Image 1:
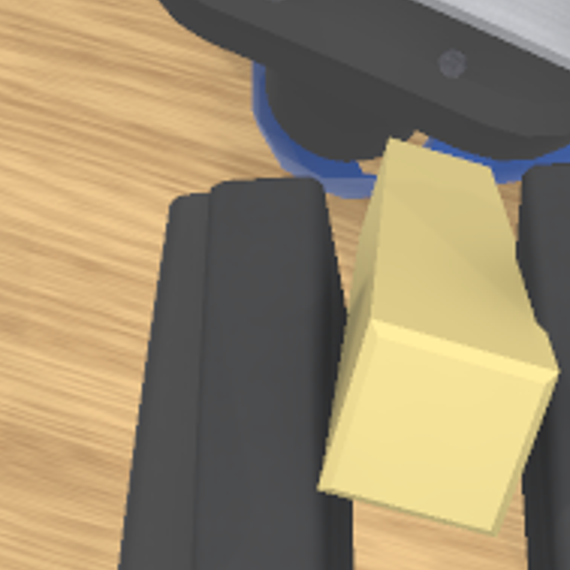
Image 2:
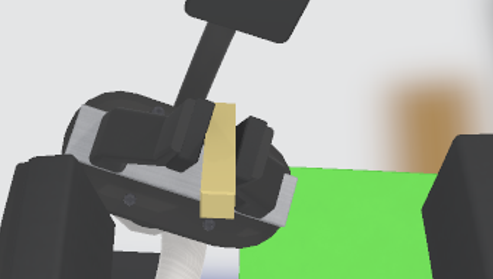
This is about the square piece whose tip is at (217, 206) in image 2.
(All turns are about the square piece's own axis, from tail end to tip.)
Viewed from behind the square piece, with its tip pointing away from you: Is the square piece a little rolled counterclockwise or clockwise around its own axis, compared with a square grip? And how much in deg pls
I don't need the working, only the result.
Clockwise, 19.7°
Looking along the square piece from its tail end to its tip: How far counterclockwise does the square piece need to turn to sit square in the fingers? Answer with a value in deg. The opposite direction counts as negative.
19.7
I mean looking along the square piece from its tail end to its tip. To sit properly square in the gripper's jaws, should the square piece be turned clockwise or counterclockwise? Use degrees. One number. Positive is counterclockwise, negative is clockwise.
19.7
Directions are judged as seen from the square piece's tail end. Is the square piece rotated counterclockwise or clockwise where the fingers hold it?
Clockwise
